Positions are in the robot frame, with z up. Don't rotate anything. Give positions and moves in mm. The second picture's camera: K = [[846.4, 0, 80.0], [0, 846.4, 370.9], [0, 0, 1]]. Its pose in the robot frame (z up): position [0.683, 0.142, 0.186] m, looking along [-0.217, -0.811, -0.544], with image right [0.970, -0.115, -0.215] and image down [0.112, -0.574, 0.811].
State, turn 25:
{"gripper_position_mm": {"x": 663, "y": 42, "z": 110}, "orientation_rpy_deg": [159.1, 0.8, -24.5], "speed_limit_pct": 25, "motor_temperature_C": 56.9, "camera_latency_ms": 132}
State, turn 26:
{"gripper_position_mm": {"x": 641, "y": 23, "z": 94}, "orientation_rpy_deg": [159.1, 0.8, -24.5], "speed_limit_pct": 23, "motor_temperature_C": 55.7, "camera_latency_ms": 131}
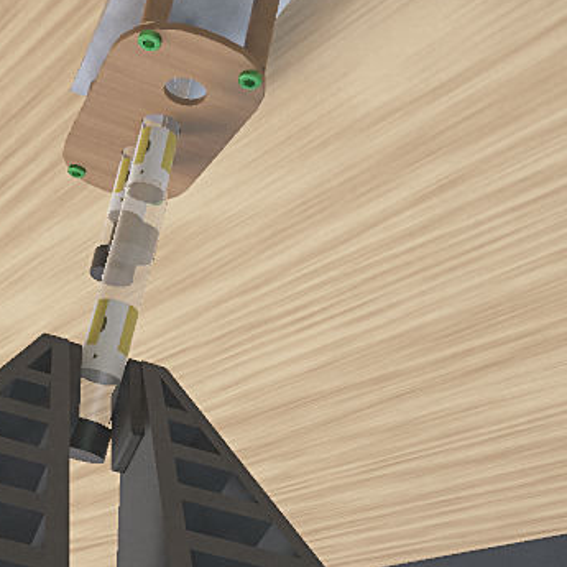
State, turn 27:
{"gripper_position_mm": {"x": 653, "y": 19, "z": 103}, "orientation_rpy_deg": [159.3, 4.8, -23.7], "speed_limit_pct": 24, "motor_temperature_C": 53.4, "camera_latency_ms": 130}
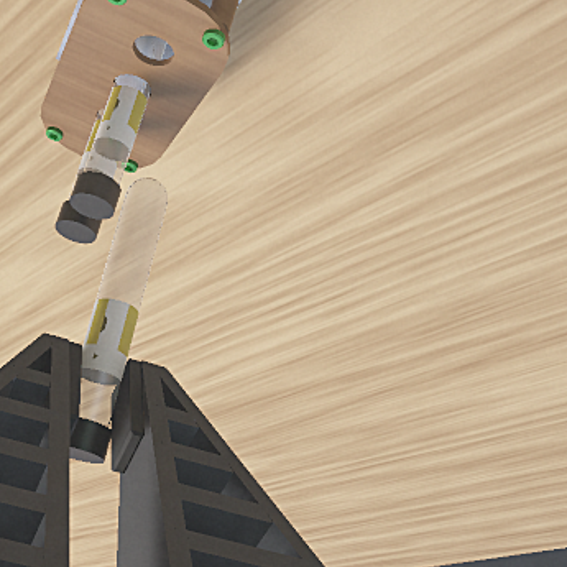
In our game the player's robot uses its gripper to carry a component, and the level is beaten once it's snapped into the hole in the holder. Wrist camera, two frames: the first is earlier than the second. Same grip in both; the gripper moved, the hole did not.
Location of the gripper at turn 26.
{"x": 641, "y": 23, "z": 94}
